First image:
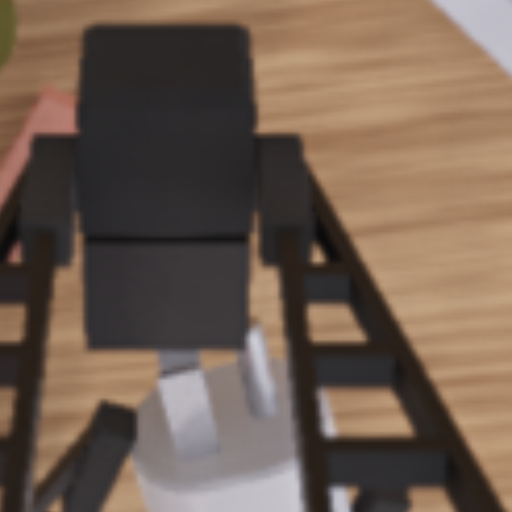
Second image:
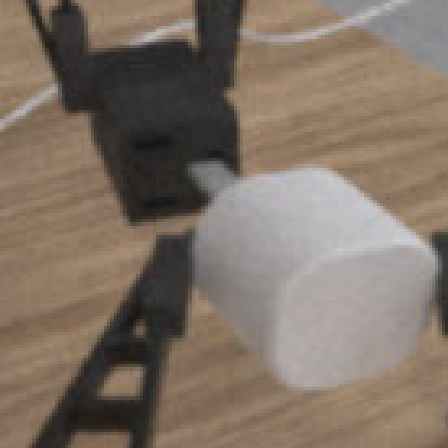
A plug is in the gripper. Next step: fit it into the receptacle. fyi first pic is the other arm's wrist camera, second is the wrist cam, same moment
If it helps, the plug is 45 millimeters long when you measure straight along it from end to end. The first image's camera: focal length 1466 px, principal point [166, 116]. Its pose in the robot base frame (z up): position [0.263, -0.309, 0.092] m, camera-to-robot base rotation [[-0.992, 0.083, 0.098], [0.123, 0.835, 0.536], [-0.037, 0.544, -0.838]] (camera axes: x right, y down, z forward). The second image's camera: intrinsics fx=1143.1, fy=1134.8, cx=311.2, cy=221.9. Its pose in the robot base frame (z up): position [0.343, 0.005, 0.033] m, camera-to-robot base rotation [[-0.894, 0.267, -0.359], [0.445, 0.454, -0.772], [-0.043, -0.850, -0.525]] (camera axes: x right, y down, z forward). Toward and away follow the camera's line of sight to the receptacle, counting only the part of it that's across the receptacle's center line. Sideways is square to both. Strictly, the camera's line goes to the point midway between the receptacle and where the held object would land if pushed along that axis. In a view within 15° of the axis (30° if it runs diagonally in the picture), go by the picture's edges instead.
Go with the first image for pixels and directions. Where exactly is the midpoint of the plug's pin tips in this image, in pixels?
[206, 332]
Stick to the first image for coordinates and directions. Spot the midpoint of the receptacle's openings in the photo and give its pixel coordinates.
[166, 304]
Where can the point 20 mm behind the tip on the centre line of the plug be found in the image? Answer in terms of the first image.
[229, 428]
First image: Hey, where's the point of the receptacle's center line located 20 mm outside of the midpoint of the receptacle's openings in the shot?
[166, 406]
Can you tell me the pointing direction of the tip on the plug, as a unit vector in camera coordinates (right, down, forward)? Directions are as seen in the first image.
[-0.20, -0.82, -0.54]
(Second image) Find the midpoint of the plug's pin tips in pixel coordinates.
[225, 193]
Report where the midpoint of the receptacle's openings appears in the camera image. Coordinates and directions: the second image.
[183, 169]
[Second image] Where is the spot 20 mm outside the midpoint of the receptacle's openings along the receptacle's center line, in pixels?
[211, 221]
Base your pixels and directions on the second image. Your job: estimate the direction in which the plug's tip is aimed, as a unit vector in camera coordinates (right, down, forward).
[-0.51, -0.44, 0.74]
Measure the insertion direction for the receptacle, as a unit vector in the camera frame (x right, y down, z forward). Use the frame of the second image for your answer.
[-0.33, -0.48, 0.81]
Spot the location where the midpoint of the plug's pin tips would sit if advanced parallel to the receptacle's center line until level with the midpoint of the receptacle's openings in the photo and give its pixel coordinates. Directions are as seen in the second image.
[214, 175]
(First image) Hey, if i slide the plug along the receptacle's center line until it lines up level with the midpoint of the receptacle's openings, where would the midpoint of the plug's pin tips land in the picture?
[207, 293]
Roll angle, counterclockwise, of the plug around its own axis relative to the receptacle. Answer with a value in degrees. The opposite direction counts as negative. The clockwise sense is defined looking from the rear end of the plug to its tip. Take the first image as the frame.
-7
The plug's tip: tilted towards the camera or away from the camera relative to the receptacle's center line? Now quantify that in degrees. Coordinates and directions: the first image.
0°
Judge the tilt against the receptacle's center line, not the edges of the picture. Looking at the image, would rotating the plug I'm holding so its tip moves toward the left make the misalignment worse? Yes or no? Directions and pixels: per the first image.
Yes
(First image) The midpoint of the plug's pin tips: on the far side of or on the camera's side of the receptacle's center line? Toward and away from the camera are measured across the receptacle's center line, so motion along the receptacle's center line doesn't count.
far side
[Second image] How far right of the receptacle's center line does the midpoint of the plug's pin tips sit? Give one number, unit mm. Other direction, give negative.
5
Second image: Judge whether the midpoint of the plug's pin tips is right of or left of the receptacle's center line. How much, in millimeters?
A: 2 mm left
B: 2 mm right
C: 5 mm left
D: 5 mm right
D
